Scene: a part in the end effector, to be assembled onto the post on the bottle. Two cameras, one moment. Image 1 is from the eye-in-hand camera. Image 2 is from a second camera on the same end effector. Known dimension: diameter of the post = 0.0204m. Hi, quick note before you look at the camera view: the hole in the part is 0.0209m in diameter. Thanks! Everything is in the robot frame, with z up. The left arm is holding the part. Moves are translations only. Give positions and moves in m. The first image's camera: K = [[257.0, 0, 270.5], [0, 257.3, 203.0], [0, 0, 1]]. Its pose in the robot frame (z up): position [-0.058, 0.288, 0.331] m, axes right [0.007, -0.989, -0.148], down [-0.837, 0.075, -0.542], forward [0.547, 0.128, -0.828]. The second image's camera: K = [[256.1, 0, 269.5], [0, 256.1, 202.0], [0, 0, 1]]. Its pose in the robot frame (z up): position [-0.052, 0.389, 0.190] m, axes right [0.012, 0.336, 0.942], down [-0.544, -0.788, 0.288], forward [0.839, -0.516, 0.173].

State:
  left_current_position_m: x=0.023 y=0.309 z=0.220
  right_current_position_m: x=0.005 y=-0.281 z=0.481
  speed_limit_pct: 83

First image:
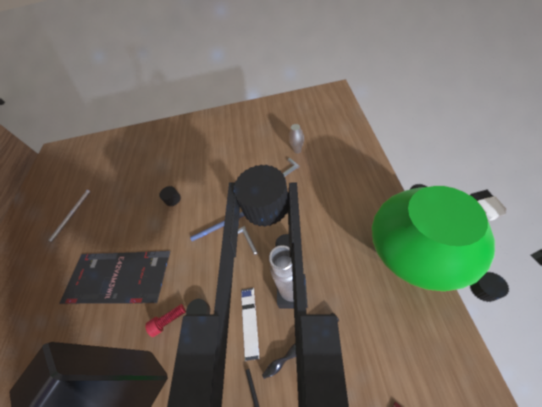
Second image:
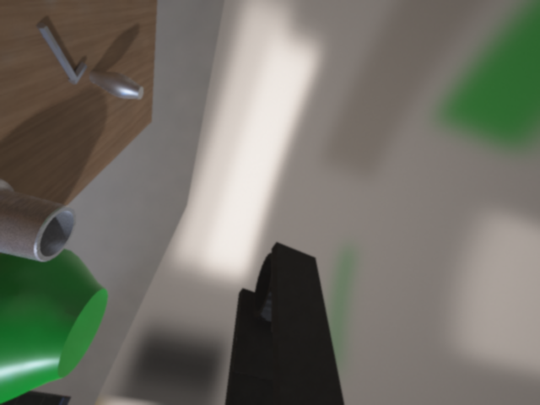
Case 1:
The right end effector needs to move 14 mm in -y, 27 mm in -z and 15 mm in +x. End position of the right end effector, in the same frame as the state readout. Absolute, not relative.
x=0.020 y=-0.295 z=0.454
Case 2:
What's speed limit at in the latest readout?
83%
